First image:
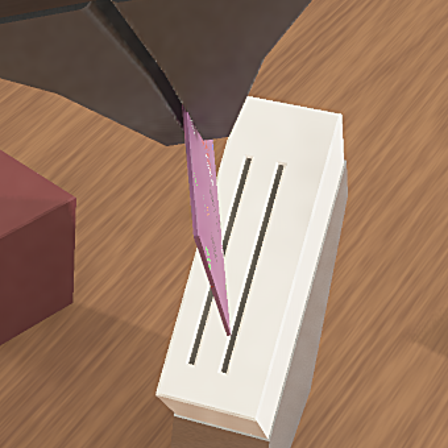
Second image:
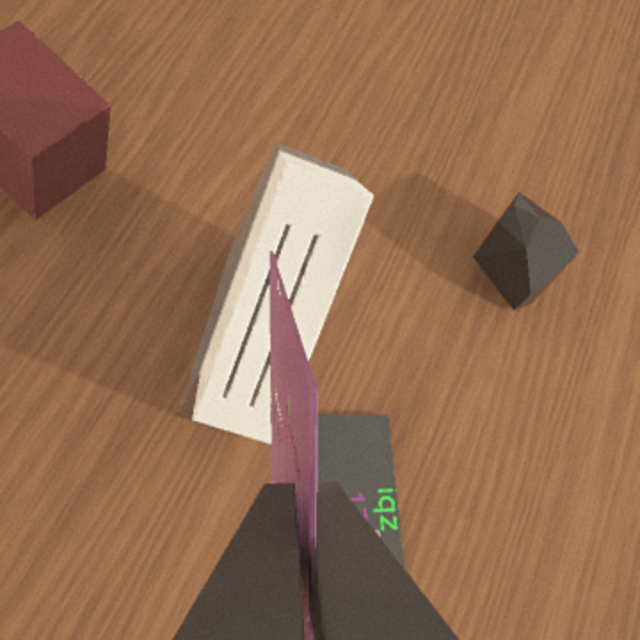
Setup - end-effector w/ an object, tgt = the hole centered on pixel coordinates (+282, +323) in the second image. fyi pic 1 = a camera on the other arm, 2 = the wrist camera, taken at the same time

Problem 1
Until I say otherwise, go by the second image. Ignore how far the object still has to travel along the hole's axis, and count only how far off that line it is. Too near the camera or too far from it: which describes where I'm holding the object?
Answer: Too near the camera.
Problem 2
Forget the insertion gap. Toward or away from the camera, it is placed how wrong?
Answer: Too much toward the camera
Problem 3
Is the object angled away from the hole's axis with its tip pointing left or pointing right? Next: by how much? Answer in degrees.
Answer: left, 2°
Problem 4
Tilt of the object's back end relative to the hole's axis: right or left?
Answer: right
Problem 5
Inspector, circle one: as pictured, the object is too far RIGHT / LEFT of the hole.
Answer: Left
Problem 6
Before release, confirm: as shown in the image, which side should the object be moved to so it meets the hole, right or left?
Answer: Right
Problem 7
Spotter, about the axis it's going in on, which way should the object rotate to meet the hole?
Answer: Clockwise
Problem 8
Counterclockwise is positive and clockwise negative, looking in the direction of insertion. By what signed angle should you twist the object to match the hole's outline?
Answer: -20°
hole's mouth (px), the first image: [252, 267]
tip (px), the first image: [217, 216]
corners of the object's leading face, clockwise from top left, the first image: [205, 107], [209, 106], [230, 329], [226, 329]
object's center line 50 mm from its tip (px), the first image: [199, 145]
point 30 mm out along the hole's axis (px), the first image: [242, 237]
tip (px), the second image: [271, 364]
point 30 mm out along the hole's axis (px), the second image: [287, 358]
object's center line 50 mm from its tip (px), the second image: [289, 460]
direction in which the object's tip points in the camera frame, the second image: [-0.12, -0.28, 0.95]
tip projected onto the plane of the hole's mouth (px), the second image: [268, 315]
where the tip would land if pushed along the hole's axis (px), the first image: [234, 259]
